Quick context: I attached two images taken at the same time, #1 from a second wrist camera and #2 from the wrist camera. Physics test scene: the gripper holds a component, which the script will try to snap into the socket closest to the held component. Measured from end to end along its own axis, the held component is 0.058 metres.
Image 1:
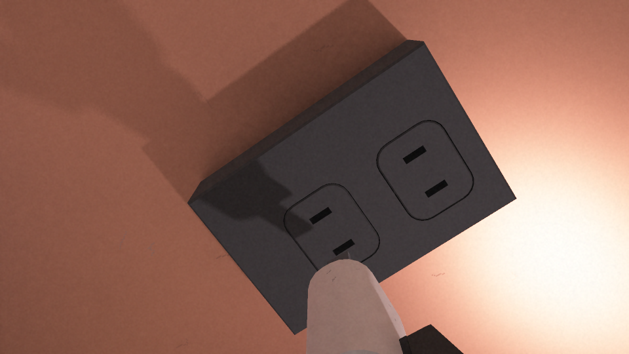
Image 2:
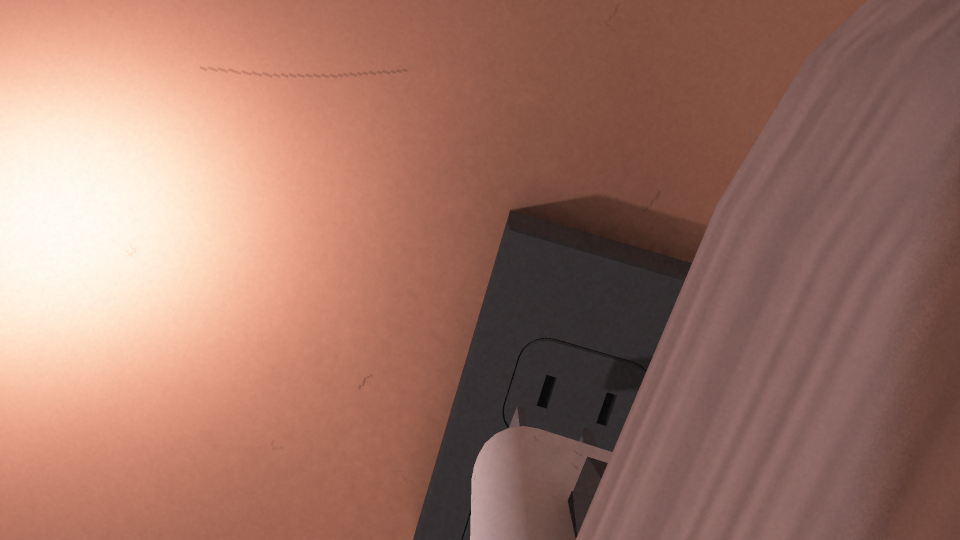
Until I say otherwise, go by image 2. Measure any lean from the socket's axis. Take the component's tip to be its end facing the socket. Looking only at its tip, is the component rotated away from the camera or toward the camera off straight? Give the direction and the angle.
Toward the camera, 2°
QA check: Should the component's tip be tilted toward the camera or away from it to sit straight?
The tip should be tilted 2° away from the camera.
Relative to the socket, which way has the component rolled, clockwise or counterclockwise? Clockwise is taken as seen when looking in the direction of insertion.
clockwise
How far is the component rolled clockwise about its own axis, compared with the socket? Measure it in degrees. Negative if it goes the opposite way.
3
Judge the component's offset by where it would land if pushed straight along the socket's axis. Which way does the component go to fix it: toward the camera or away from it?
Away from the camera, 2 mm.
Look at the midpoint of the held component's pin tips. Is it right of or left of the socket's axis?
left
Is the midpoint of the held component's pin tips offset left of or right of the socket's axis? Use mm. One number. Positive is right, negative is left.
-6
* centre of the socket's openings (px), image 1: (332, 231)
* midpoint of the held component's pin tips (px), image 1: (350, 276)
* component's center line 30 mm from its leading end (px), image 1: (360, 337)
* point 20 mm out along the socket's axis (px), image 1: (337, 261)
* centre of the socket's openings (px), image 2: (576, 400)
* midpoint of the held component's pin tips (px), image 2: (548, 432)
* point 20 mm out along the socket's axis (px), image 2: (583, 443)
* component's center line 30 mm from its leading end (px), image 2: (567, 527)
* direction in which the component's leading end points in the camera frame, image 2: [0.00, -0.24, 0.97]
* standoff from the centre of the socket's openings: 19 mm
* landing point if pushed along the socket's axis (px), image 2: (546, 392)
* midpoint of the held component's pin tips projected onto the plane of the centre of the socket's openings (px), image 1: (344, 247)
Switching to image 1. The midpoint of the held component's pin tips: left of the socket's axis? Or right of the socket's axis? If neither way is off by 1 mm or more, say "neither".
right
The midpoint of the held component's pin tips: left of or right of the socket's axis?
right
